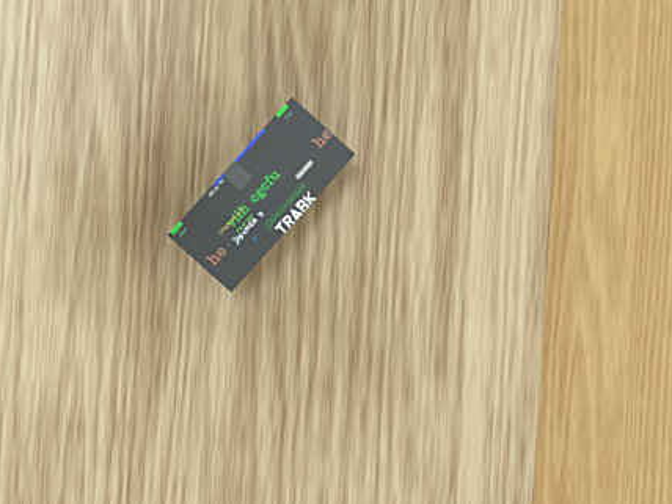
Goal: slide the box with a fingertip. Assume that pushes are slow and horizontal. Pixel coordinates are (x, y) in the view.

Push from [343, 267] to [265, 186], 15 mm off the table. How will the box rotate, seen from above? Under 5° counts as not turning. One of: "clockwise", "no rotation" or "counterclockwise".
counterclockwise
